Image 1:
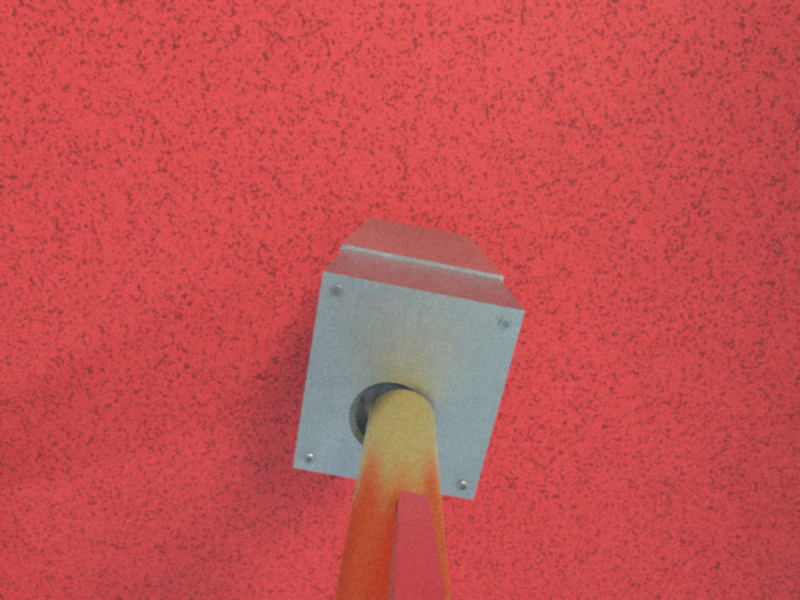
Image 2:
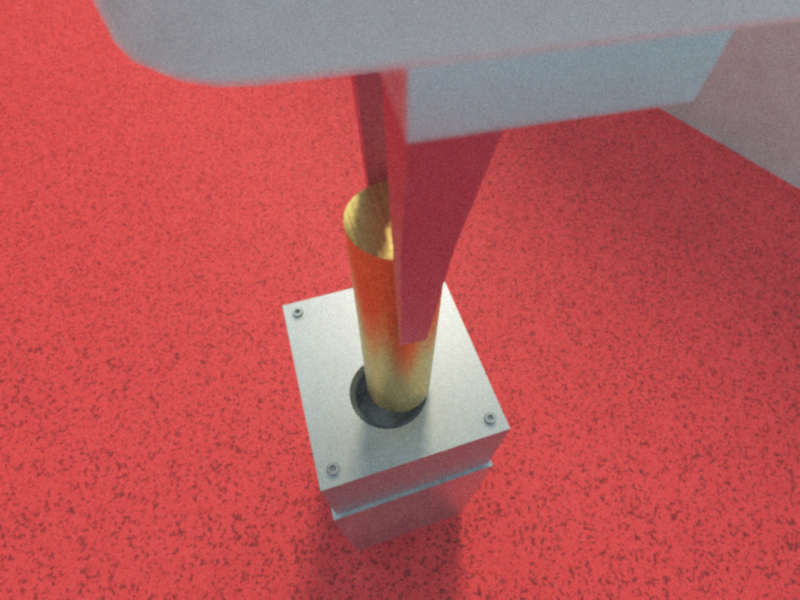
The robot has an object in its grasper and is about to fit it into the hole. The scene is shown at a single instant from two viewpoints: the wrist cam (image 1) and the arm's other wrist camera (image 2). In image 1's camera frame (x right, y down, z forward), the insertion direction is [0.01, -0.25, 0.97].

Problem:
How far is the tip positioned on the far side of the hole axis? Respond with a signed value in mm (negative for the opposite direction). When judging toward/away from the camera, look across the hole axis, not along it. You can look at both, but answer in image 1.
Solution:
-1
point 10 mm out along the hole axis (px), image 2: [387, 379]
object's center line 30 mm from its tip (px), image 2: [398, 342]
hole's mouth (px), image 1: [388, 419]
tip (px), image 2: [398, 381]
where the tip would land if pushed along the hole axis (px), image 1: [401, 417]
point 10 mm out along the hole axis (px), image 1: [387, 434]
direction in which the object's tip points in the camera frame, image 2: [-0.02, 0.56, 0.83]
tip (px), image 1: [401, 419]
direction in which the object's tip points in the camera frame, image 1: [0.01, -0.25, 0.97]
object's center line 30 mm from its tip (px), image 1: [398, 472]
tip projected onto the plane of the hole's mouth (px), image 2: [398, 383]

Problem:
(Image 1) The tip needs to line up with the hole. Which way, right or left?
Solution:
left

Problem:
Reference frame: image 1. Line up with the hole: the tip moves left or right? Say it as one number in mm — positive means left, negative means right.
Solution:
+5
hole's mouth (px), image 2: [388, 390]
